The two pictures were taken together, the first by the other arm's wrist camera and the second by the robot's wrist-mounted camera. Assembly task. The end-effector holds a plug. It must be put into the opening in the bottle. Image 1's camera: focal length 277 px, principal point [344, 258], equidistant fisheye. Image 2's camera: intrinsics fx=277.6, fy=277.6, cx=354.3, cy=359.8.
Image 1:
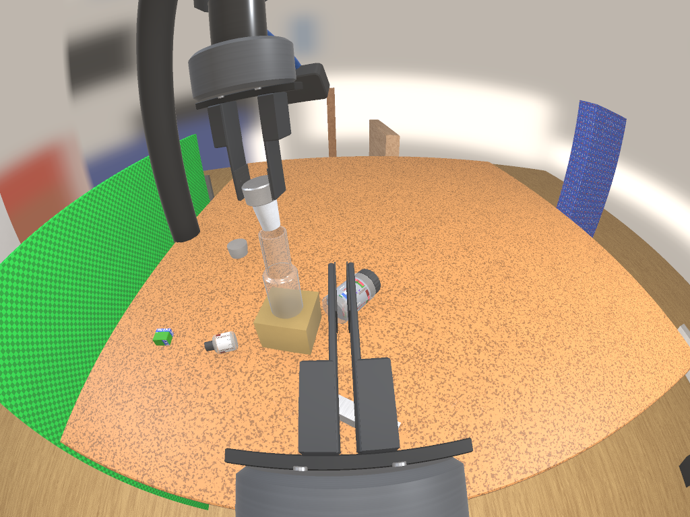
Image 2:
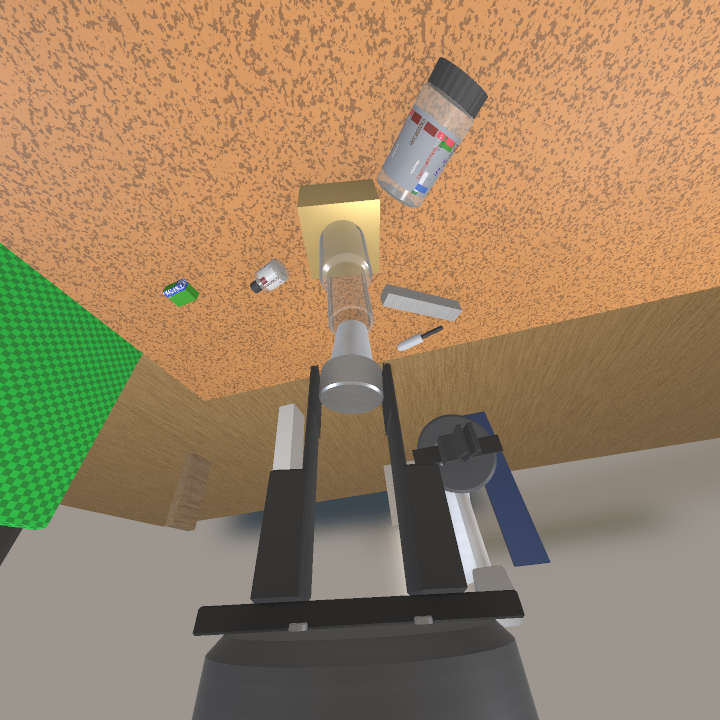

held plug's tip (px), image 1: [271, 226]
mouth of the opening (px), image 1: [272, 232]
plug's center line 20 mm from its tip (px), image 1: [265, 207]
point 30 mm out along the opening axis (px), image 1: [267, 203]
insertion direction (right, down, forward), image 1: [0.02, 0.82, 0.57]
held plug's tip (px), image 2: [352, 330]
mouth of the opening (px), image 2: [351, 323]
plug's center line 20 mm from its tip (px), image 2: [351, 358]
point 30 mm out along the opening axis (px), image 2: [355, 362]
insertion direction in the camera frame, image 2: [-0.08, -0.76, 0.65]
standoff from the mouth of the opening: 6.3 mm
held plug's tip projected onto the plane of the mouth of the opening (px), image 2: [351, 323]
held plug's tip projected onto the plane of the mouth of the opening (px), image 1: [272, 232]
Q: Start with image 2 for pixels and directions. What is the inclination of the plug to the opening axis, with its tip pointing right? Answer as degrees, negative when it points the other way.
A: 5
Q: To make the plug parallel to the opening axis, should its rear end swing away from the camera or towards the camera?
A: towards
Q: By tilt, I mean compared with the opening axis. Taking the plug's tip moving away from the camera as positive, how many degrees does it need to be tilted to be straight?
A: 3°
